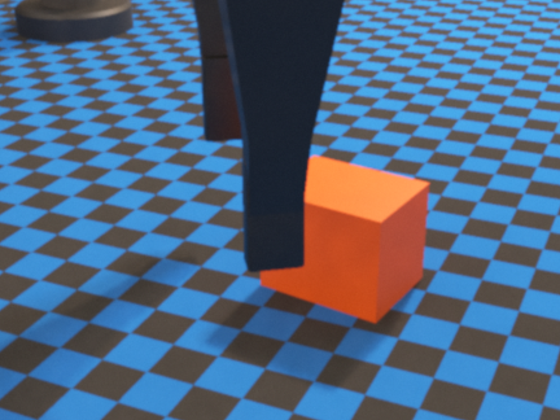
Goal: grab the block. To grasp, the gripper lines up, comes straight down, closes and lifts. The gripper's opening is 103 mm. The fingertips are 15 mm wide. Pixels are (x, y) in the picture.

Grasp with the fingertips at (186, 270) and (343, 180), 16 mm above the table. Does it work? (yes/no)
no
